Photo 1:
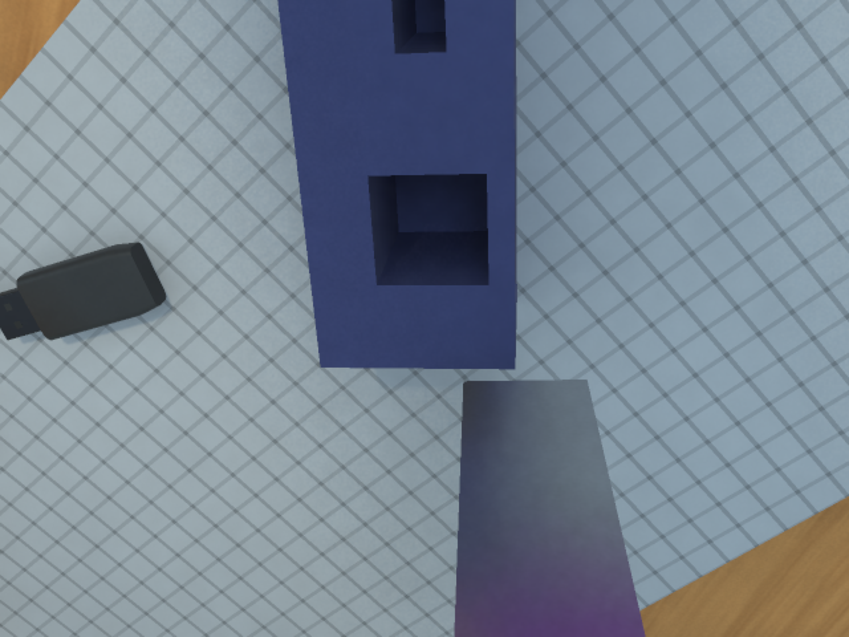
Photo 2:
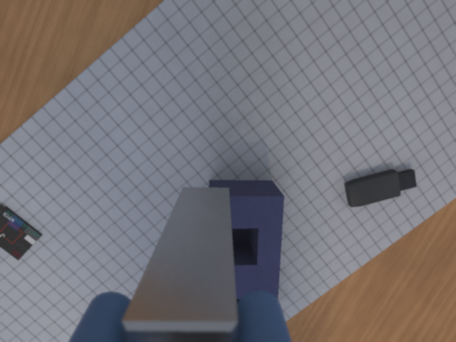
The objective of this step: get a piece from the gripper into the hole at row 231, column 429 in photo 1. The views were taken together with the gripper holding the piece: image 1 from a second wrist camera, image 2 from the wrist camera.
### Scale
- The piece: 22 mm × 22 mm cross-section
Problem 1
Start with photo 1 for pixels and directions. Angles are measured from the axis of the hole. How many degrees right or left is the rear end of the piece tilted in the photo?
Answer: 2.9° right.

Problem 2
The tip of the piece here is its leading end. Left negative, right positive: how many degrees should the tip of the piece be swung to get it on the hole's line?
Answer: 2.9°

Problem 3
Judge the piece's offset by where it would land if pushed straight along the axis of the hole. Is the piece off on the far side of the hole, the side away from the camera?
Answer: Yes

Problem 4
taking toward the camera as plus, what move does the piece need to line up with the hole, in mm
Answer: +28.3 mm

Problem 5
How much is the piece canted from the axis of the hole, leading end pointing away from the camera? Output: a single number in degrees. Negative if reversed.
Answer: -0.7

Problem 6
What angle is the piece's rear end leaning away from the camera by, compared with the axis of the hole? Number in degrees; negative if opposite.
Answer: 0.7
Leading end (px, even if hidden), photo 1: (524, 428)
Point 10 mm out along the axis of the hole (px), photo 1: (423, 249)
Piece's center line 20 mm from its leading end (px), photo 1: (530, 496)
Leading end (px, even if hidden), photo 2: (205, 208)
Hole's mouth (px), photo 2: (238, 247)
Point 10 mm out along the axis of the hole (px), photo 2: (239, 255)
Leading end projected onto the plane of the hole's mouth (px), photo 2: (205, 195)
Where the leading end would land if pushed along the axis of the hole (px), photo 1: (524, 371)
